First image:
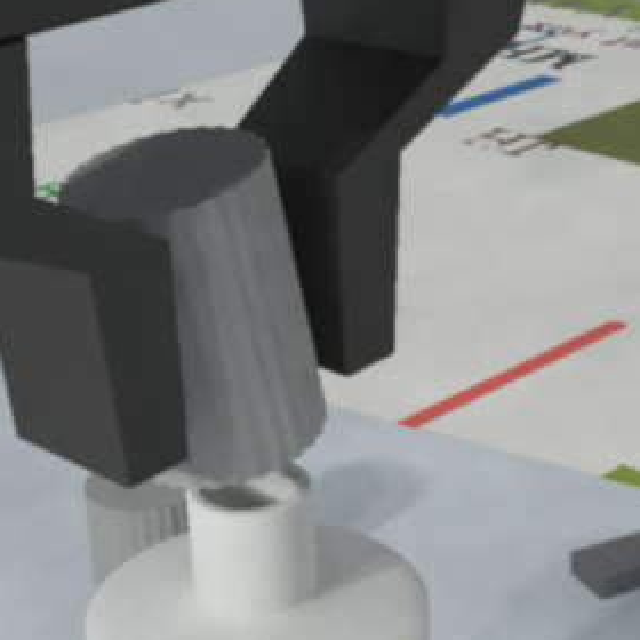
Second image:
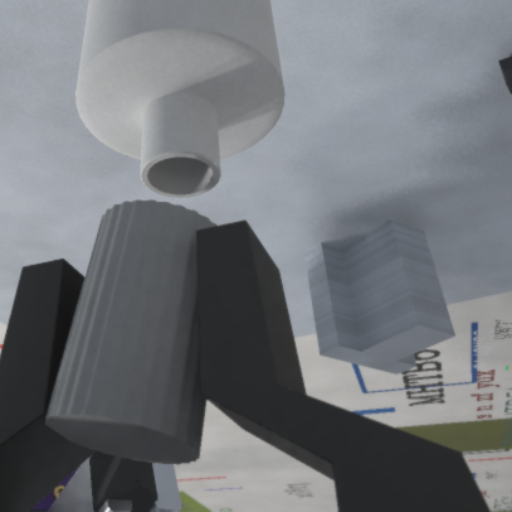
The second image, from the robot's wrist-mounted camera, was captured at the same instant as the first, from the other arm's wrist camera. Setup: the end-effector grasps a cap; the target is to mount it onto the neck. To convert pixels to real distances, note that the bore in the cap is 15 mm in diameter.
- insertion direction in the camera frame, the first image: [0.05, 0.92, 0.39]
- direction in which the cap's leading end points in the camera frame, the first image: [0.19, 0.86, 0.47]
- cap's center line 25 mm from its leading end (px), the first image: [172, 211]
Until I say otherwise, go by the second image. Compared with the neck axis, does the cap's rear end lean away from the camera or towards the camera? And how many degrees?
away, 1.5°
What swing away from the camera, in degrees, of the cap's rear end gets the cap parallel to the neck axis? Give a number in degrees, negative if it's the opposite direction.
-1.5
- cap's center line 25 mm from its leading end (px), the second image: [128, 405]
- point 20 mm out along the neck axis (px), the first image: [236, 310]
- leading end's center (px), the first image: [230, 430]
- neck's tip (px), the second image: [180, 176]
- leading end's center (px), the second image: [163, 234]
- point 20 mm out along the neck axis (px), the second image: [181, 295]
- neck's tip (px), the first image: [248, 483]
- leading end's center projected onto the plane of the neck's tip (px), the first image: [235, 504]
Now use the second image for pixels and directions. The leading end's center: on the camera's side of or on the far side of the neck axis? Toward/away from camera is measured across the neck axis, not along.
far side
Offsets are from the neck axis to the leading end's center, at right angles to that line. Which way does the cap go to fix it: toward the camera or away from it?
Toward the camera, 3.4 mm.
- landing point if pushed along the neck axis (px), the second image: [163, 187]
